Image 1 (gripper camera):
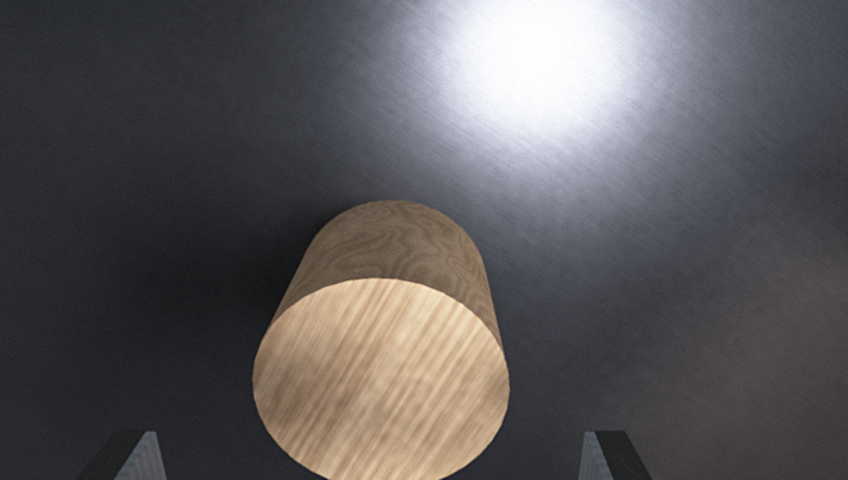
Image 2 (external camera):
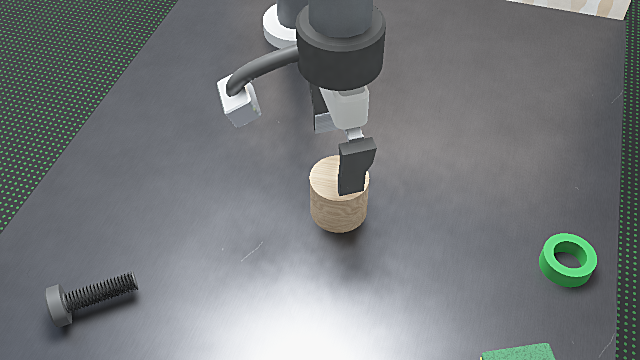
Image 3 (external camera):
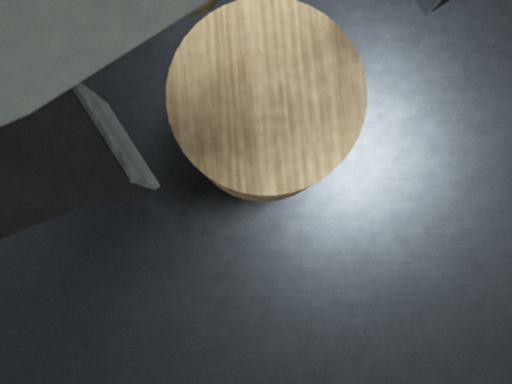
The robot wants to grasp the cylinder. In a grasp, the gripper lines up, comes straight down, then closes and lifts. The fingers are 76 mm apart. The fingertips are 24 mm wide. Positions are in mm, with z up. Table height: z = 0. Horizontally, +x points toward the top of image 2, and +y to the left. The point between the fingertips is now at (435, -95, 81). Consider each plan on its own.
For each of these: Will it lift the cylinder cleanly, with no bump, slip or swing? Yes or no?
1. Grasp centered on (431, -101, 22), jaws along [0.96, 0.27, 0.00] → Yes
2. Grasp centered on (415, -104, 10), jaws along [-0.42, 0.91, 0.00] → Yes
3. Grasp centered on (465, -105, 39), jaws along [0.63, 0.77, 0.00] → No
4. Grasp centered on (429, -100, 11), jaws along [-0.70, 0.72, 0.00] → Yes
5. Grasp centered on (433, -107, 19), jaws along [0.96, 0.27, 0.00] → Yes
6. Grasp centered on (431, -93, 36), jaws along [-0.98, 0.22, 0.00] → Yes
